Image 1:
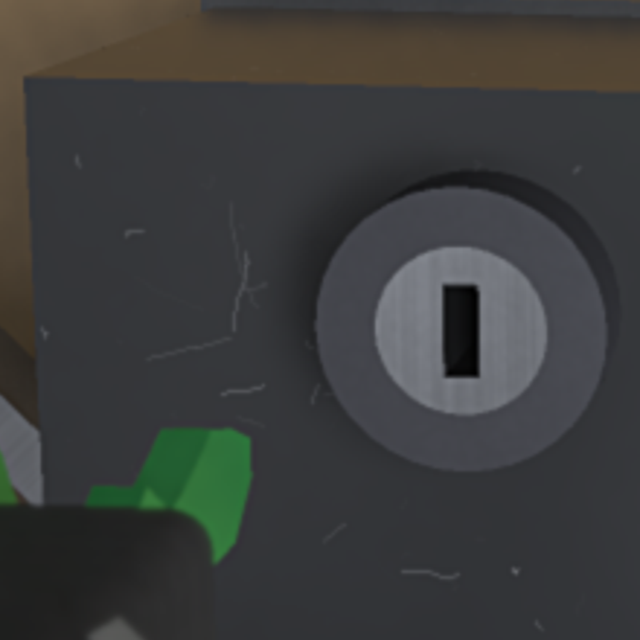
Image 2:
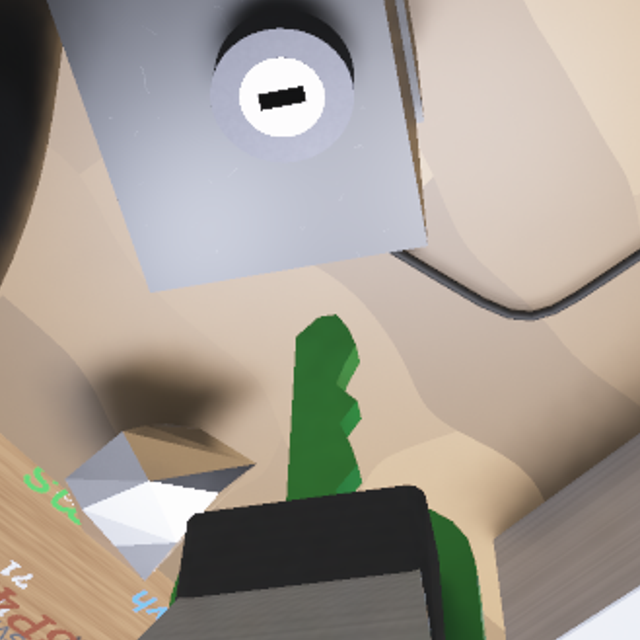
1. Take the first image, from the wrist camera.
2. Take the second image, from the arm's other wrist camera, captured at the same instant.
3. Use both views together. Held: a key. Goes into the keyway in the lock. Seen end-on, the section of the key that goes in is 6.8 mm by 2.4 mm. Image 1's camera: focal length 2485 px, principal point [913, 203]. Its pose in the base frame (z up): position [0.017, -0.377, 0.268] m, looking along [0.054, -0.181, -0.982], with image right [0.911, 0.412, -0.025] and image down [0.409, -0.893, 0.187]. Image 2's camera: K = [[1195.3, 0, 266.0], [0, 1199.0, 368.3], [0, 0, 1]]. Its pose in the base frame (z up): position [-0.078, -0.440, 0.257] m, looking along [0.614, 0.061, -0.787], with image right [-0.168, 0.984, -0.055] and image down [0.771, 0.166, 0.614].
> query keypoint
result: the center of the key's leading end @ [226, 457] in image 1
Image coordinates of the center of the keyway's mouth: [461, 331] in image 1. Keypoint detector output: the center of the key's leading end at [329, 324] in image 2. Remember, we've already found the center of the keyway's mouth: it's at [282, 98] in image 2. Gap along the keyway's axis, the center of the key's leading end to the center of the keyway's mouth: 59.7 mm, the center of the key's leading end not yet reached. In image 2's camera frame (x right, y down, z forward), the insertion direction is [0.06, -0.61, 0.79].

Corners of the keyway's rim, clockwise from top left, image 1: [441, 283], [479, 284], [480, 378], [443, 377]
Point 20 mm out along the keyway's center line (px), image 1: [399, 402]
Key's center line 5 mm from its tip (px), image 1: [195, 487]
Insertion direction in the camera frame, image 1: [0.03, -0.19, 0.98]
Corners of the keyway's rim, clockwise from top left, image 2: [256, 94], [303, 84], [307, 101], [260, 110]
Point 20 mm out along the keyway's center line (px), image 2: [275, 161]
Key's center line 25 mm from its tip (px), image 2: [325, 479]
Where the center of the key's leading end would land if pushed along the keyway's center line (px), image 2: [334, 90]
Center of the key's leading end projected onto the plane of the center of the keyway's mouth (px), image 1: [466, 225]

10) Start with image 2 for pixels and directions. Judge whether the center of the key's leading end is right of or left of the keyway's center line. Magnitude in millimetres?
Right, 7.9 mm

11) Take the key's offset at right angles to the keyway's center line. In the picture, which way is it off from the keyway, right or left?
right

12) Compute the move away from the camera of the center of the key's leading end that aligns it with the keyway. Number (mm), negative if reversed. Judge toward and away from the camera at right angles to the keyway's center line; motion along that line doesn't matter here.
1.7

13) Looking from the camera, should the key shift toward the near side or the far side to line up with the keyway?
Far side
